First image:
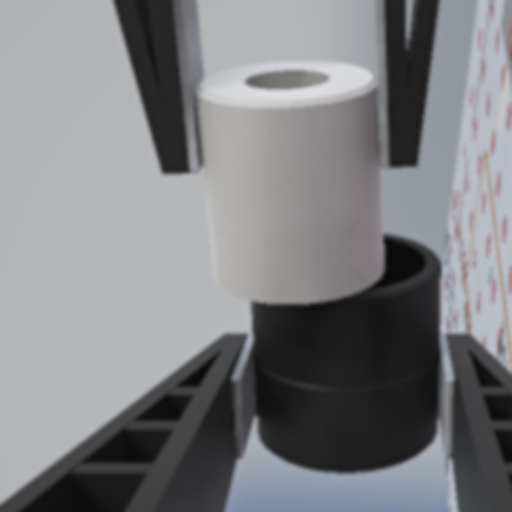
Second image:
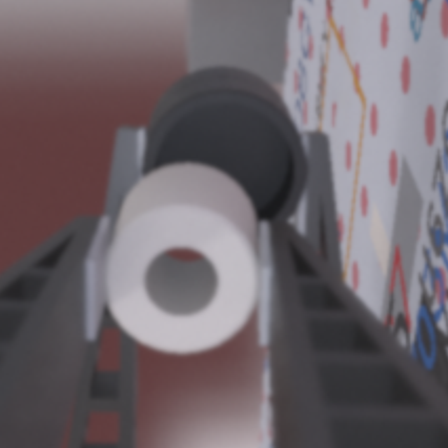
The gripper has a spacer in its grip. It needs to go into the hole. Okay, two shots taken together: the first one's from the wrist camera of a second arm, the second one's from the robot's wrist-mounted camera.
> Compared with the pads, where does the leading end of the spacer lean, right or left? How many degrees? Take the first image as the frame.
0°

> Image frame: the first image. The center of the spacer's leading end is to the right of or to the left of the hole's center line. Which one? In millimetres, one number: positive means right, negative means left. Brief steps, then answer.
Leading end at [299, 270], hole at [345, 261]
Gap along the axis ≈ 1.9 mm
Pushed straight in, it lands at [300, 285]
Its miss has a component of 46.0 px left
Scale that way ≈ 8.23 px/mm
Offset = 46.0 / 8.23 = 5.6 mm
Answer: -5.6

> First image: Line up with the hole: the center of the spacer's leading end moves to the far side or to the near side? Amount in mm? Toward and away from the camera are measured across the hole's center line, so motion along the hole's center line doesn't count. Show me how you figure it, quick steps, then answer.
The first image: leading end at [299, 270], hole at [345, 261]
The second image: leading end at [187, 230], hole at [224, 172]
Let g be the gap along the axis, d the offset away from the first image's camera, and s the offset to the right in the first image
s ≈ -5.6 mm
In the first image it looks -1.0 mm out along the axis: 0.94 g + 0.35 d + 0.01 s = -1.0
In the second image it looks 7.8 mm out along the axis: 0.23 g - 0.97 d + 0.08 s = 7.8
Solving: g = 2.0 mm, d = -8.0 mm
Answer: Far side, 8.0 mm

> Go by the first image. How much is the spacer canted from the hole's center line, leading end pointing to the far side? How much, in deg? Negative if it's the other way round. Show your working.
Leading end at [299, 270]
20 mm back along its center line: [288, 102]
If it were straight, that would be at [294, 101]
The difference has a component of 0.7 px to the near side
At about 2.06 px/mm, that's 0.7 / 2.06 = 0.3 mm
Its tail end leans asin(0.3 / 20) = 1° that way, so its leading end points to the far side
Answer: 1

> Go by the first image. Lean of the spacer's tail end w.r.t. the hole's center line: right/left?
Left

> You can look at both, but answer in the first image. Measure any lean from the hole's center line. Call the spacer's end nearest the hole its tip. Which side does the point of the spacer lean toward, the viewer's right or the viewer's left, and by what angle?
The viewer's right, 2°
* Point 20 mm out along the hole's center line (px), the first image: [343, 101]
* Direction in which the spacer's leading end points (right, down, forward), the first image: [0.03, 0.90, 0.44]
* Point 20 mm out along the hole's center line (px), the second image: [228, 207]
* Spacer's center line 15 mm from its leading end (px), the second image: [183, 263]
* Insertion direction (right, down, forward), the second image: [-0.03, -0.31, 0.95]
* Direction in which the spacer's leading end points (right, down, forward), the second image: [0.00, -0.32, 0.95]
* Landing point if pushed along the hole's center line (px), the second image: [187, 227]
